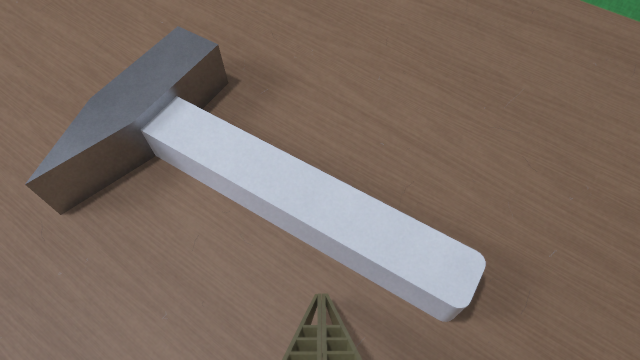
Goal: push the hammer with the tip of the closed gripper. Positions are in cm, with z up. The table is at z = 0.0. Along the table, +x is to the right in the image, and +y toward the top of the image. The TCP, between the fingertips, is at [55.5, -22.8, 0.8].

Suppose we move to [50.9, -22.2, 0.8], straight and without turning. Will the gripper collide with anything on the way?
No.

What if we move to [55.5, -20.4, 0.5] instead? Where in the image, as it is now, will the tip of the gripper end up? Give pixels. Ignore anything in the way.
[321, 248]

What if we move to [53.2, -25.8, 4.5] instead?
[250, 358]

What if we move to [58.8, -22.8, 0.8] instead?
[399, 297]

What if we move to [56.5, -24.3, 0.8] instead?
[347, 334]

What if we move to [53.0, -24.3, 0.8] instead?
[262, 335]
